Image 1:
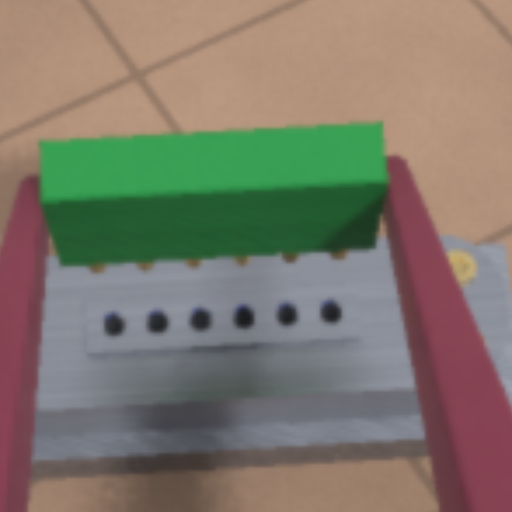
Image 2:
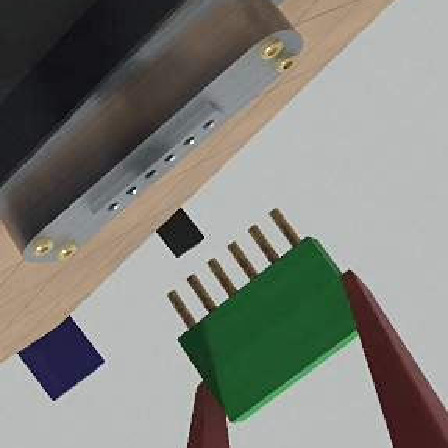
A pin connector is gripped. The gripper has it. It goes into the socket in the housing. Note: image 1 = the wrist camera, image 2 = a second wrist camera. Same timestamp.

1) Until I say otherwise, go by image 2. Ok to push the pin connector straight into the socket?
Yes. It's lined up and straight, so slide it straight in.
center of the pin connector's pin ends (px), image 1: (217, 258)
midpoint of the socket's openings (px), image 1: (222, 318)
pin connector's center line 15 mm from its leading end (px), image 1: (215, 208)
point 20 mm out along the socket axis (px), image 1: (218, 263)
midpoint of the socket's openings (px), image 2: (160, 166)
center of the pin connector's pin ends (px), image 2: (221, 252)
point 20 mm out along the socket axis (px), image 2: (216, 246)
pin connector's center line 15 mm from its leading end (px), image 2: (266, 317)
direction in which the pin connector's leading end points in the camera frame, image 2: [-0.54, -0.78, 0.33]
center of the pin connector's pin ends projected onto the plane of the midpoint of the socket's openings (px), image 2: (160, 166)
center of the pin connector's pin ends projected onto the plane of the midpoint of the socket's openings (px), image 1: (222, 317)
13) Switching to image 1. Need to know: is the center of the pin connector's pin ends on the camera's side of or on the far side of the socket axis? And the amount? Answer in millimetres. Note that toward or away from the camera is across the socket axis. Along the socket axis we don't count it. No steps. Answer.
0.1 mm to the far side
